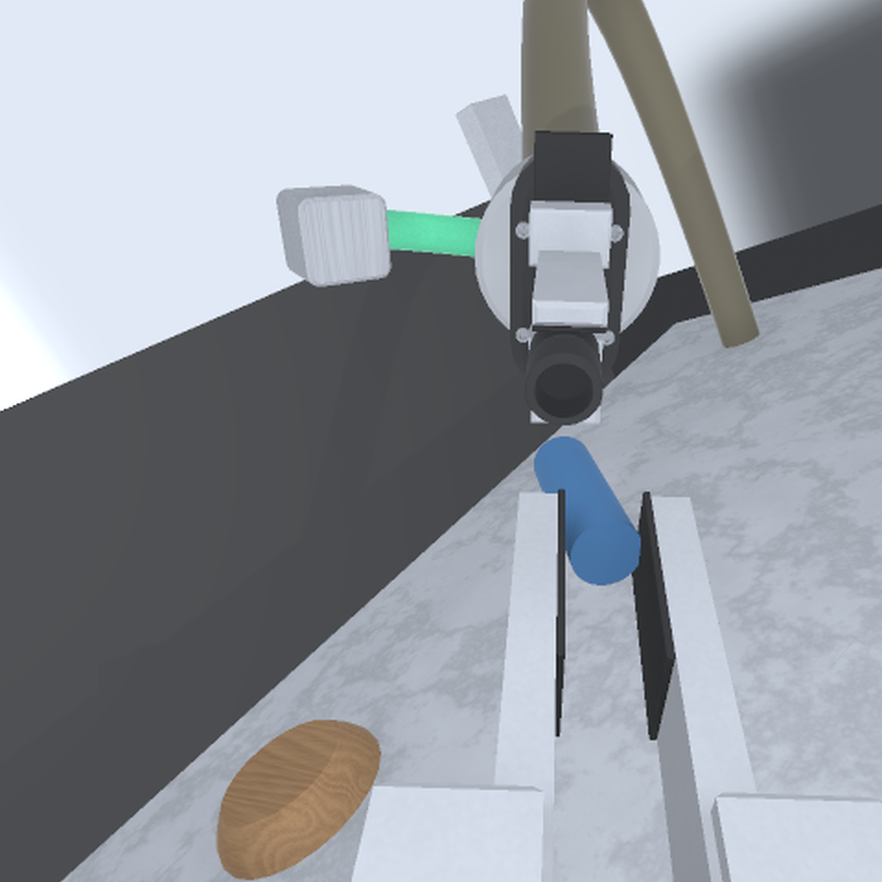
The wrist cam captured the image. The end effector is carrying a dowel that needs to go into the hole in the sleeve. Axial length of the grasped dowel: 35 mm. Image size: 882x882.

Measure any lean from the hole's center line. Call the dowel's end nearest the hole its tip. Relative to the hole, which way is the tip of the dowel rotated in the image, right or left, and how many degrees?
Left, 11.7 degrees
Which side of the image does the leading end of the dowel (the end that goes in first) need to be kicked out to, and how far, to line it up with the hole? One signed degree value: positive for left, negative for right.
-11.7°
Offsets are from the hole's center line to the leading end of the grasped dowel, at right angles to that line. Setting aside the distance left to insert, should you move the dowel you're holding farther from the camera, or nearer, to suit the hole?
Nearer
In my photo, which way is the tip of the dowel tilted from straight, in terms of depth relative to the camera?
Away from the camera
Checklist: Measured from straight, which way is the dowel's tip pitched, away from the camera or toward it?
The tip is pitched 6.7° away from the camera.
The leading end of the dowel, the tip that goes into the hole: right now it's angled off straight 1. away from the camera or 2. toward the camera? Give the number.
1
